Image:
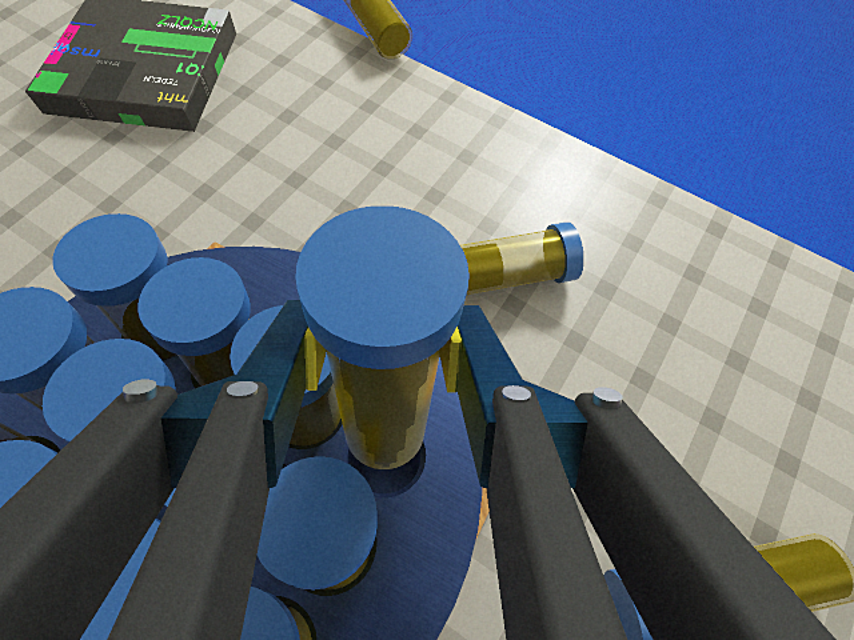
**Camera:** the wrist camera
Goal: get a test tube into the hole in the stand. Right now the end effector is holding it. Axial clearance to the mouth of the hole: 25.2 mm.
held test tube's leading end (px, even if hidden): [385, 430]
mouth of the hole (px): [384, 454]
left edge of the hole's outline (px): [347, 454]
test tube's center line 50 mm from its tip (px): [384, 372]
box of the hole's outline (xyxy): [347, 419, 420, 492]
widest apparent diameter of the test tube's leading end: 71 px
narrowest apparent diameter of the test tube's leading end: 68 px
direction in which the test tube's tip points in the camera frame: [-0.07, 0.51, 0.86]
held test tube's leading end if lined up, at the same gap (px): [384, 434]
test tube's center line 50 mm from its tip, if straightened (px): [386, 372]
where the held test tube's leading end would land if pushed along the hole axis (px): [384, 450]
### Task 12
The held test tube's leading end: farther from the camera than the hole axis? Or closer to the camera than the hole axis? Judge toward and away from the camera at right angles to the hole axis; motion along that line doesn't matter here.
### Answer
farther
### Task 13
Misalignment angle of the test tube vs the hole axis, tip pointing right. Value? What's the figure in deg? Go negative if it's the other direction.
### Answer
1
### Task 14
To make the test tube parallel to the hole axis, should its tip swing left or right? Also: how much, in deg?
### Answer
left, 1°
